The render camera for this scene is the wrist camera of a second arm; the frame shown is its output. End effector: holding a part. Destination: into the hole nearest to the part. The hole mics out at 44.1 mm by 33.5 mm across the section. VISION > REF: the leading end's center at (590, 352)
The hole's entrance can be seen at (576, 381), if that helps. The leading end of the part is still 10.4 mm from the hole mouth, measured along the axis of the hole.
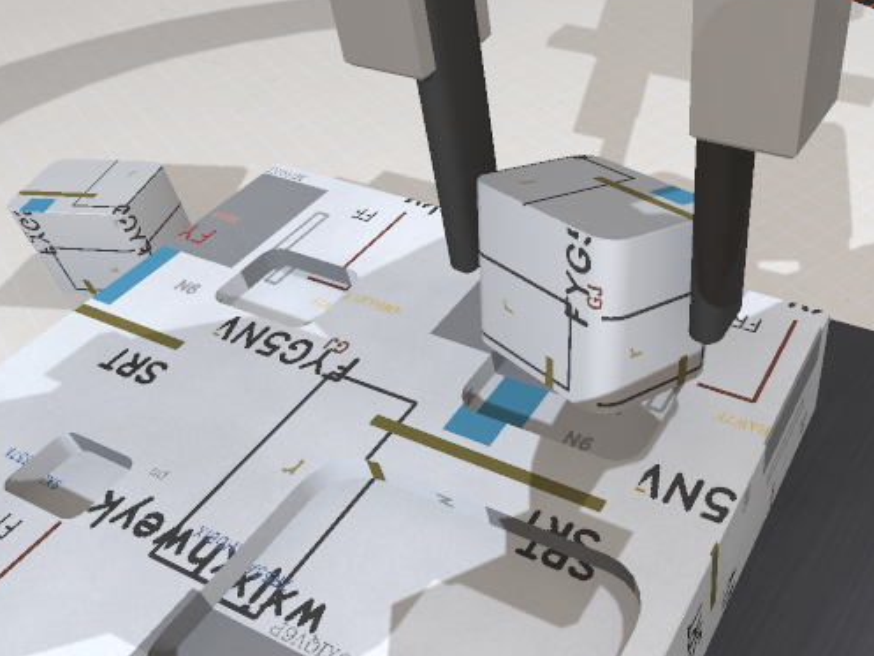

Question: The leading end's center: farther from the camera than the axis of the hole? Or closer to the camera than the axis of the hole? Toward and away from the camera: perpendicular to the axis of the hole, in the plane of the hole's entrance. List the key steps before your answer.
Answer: Leading end at (590, 352), hole at (576, 381)
Gap along the axis ≈ 10.4 mm
Pushed straight in, it lands at (594, 386)
Its miss has a component of 7.7 px closer to the camera
Scale that way ≈ 3.28 px/mm
Offset = 7.7 / 3.28 = 2.3 mm
So: closer
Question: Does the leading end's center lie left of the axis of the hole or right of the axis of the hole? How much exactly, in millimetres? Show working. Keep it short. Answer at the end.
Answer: Leading end at (590, 352), hole at (576, 381)
Gap along the axis ≈ 10.4 mm
Pushed straight in, it lands at (594, 386)
Its miss has a component of 17.5 px right
Scale that way ≈ 4.57 px/mm
Offset = 17.5 / 4.57 = 3.8 mm
So: 3.8 mm right
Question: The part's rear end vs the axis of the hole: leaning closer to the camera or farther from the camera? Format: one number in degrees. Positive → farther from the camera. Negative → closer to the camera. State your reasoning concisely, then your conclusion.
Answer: If it were straight, the part would be seen about 46° from end-on
It's seen about 61° from end-on
Its rear end leans 61 - 46 = 15° farther from the camera, so its leading end points closer to the camera
So: 15
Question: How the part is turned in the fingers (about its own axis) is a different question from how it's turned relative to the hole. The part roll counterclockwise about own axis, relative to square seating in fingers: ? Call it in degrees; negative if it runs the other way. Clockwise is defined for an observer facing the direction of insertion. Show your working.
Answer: Across its leading end, its midline runs from (531, 376) to (644, 332)
Square in the fingers, that would run from (553, 386) to (623, 323)
So it's rolled about 21° clockwise
So: -21
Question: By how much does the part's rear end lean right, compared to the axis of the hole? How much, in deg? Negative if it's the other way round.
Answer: 8
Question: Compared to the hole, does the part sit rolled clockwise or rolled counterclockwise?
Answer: clockwise
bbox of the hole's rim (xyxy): [449, 308, 698, 468]
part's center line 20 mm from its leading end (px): (594, 265)
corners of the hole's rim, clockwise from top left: (529, 308), (698, 360), (632, 468), (449, 403)
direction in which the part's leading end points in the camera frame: [-0.06, 0.86, 0.50]
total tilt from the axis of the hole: 16 deg
